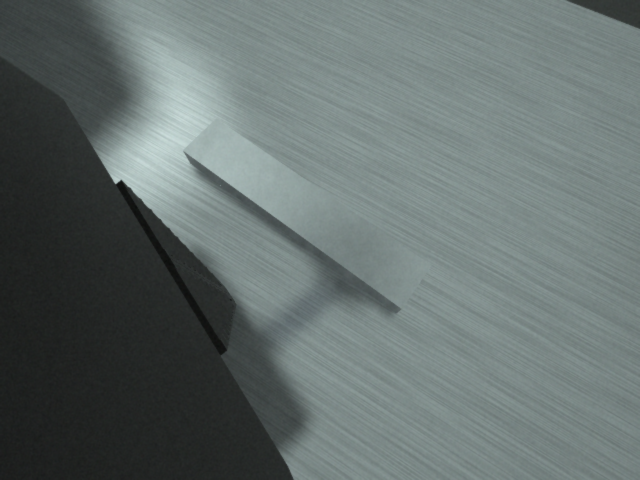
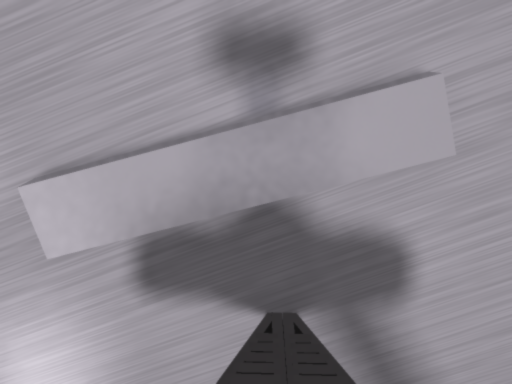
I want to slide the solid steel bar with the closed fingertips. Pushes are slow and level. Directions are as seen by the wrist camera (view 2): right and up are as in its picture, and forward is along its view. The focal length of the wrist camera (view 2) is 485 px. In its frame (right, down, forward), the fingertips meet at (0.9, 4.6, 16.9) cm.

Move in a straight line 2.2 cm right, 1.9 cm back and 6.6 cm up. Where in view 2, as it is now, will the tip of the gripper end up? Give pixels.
(355, 125)

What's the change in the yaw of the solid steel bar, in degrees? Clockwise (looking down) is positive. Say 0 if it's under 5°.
-17

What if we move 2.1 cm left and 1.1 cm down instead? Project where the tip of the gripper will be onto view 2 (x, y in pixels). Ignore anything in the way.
(221, 355)

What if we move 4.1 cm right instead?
(398, 322)

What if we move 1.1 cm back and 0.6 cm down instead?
(283, 350)
